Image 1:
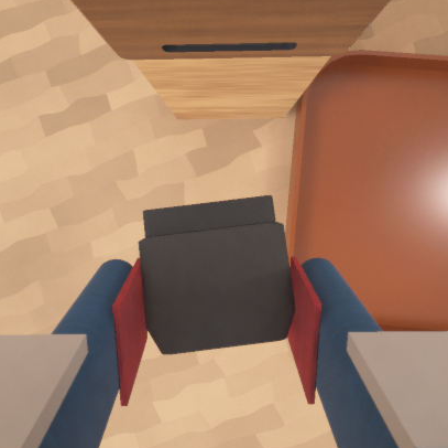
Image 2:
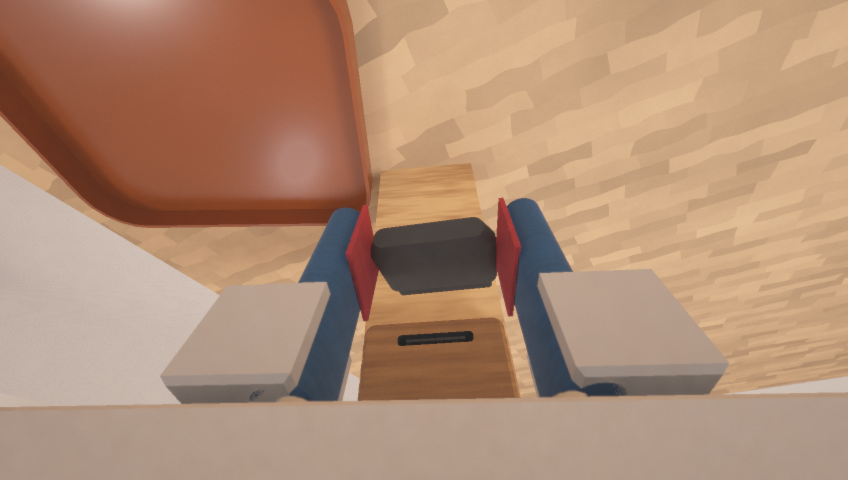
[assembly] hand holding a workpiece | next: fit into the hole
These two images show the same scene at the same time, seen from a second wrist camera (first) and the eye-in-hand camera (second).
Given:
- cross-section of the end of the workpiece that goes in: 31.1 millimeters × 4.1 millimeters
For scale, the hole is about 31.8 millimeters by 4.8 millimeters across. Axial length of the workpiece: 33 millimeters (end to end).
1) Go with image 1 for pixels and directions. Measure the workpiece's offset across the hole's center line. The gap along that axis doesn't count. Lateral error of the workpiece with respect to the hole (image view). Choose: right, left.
Left
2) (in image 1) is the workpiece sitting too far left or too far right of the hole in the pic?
too far left
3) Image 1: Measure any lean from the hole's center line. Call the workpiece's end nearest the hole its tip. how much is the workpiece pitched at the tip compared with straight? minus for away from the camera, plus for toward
-10°
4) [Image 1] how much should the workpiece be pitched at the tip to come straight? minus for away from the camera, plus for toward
+10°
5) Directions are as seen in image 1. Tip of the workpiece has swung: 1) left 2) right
1
